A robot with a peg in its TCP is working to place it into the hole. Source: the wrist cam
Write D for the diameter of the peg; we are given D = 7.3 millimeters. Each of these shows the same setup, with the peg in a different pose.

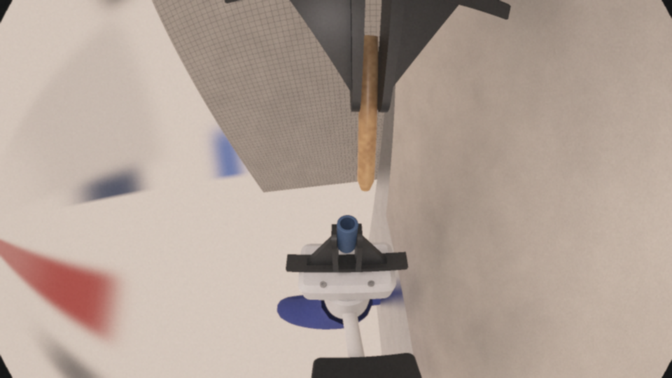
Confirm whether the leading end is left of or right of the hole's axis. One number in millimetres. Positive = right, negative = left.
+7
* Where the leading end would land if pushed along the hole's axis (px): x=360, y=225

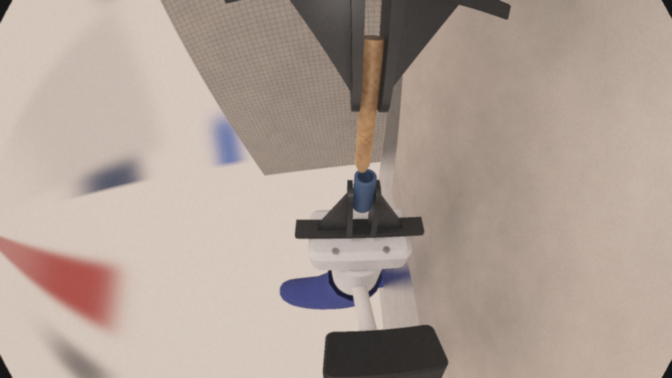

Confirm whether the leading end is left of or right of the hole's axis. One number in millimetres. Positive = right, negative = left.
-2
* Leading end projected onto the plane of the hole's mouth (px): x=361, y=175

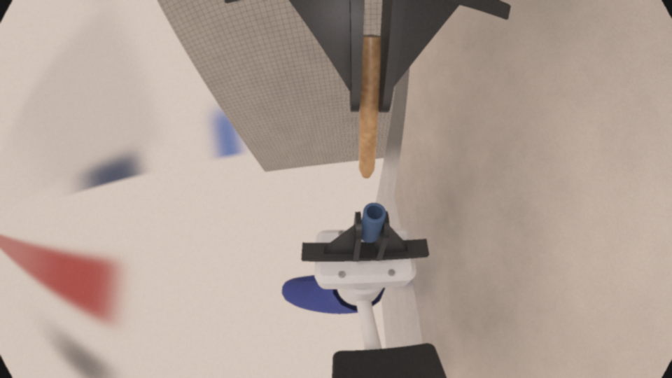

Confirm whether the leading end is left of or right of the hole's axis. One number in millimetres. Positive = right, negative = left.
-7
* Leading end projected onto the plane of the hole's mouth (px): x=364, y=192

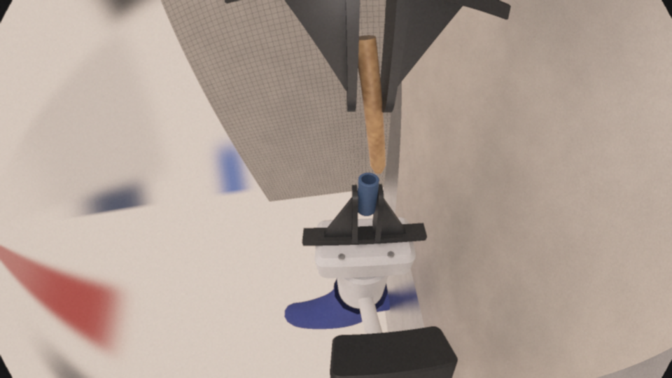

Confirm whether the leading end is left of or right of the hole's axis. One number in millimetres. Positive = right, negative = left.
+5
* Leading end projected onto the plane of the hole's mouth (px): x=376, y=189

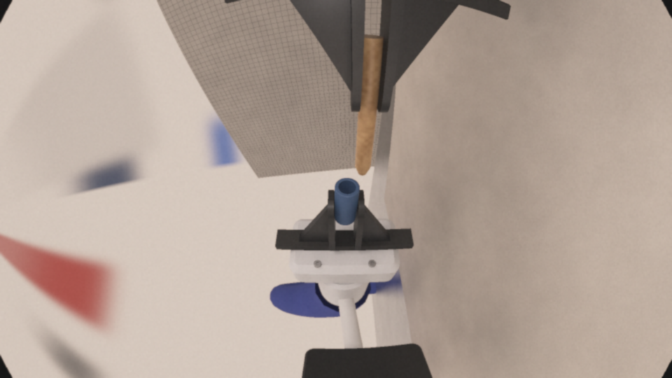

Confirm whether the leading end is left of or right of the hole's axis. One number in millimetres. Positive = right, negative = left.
+6
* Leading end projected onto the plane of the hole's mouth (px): x=362, y=172

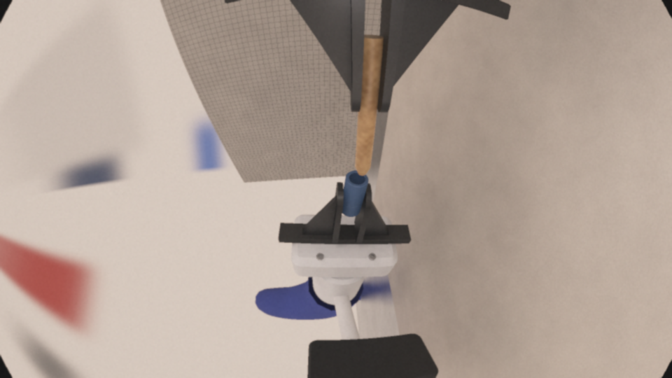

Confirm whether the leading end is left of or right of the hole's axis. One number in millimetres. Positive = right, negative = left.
+2
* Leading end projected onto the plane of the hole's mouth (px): x=360, y=178

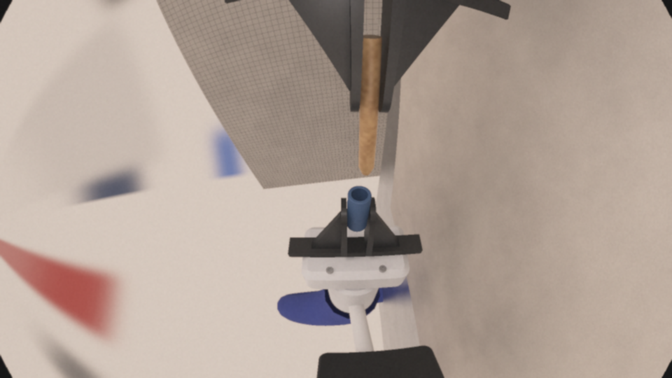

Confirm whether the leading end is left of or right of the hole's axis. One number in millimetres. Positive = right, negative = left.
+2
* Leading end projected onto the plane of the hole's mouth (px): x=364, y=181
